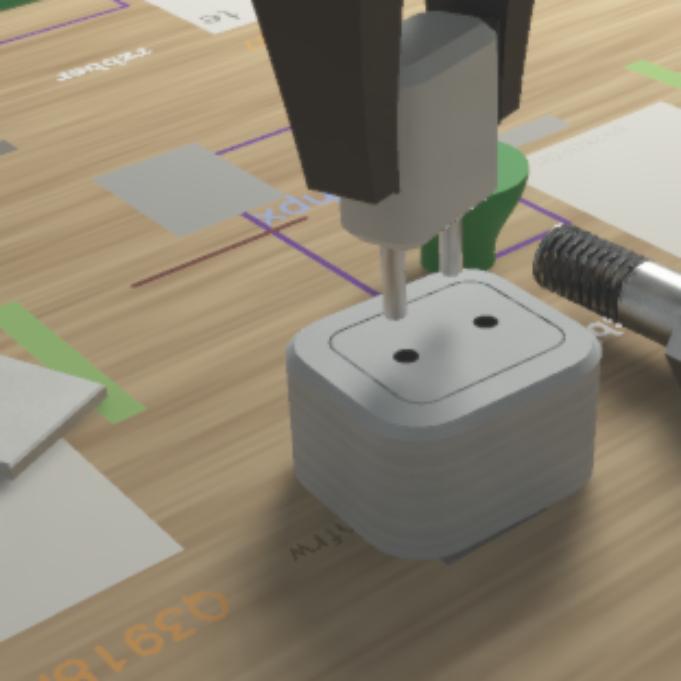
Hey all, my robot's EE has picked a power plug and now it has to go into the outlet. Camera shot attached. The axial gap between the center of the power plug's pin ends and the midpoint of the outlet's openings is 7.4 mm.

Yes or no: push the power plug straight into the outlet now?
No. Roll the power plug 19.1° clockwise, as seen from its top. Move the power plug 4.2 mm to the right and 4.1 mm nearer to the camera. Then guide it straight in.
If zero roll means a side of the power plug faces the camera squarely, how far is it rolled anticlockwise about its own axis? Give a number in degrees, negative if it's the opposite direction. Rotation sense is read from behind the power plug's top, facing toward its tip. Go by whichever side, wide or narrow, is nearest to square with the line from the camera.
-34.2
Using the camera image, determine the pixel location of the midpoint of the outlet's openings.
[446, 338]
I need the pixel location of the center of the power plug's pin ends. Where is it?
[424, 294]
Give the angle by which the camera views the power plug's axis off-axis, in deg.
61.2°
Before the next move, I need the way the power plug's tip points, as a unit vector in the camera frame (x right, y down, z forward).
[0.07, 0.83, 0.55]
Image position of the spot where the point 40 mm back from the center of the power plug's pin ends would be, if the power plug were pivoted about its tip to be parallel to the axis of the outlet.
[421, 92]
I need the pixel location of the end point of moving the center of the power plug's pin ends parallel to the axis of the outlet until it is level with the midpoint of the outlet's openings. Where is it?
[424, 327]
